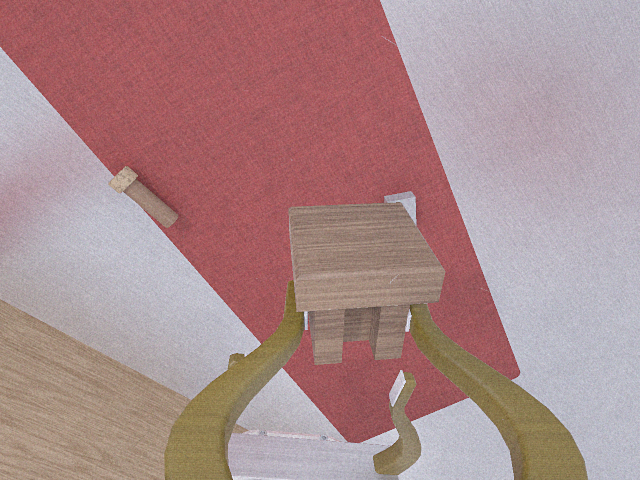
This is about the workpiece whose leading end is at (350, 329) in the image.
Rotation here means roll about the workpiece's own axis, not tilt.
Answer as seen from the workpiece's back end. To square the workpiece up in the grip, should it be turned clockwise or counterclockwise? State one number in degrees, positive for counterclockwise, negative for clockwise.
-7

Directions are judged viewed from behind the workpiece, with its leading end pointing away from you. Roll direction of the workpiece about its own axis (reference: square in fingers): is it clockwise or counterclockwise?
counterclockwise

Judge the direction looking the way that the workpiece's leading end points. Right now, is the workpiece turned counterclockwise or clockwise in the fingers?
counterclockwise

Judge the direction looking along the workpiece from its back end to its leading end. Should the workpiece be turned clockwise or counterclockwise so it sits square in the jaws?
clockwise
